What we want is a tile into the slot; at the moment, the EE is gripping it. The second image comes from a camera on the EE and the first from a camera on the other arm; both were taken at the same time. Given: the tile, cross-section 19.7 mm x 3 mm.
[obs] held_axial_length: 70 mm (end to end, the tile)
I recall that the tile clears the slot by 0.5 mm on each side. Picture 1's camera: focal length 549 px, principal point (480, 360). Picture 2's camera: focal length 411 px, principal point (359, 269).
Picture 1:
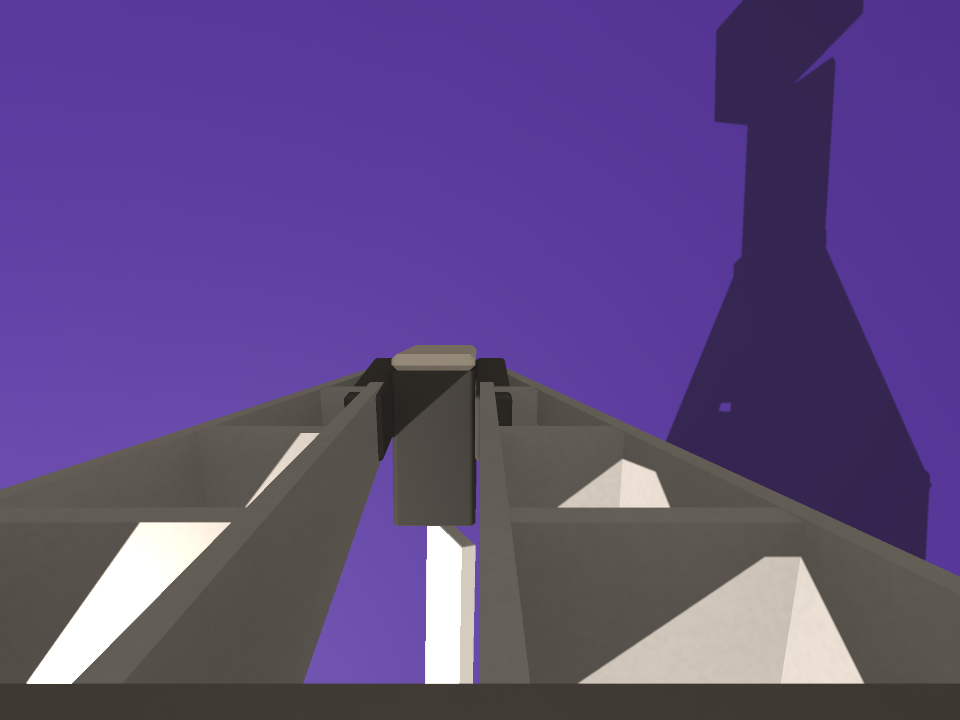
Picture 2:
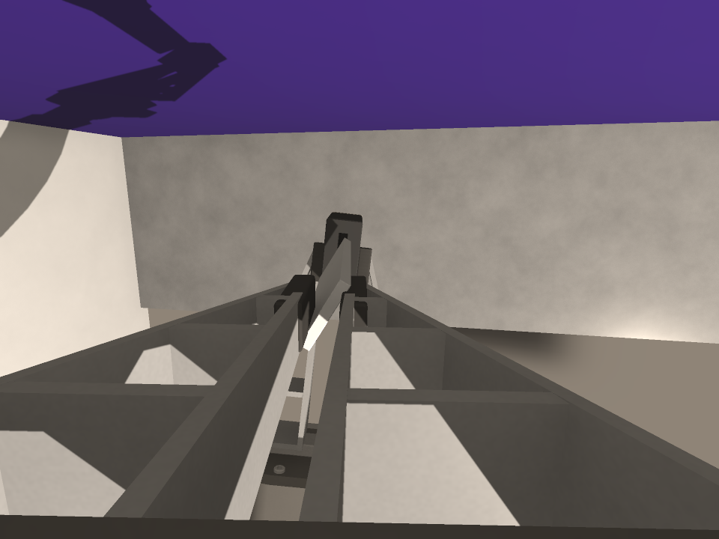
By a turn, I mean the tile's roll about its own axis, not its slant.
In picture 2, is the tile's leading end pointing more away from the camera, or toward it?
away

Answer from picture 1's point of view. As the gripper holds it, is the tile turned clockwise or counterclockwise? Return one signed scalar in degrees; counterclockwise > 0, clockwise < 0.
31

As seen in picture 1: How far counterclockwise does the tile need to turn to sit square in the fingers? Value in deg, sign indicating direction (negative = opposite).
-31

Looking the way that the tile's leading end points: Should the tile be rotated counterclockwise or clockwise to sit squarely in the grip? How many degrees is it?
counterclockwise, 31 deg

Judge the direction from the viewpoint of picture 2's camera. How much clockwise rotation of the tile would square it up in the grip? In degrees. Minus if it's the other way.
-31
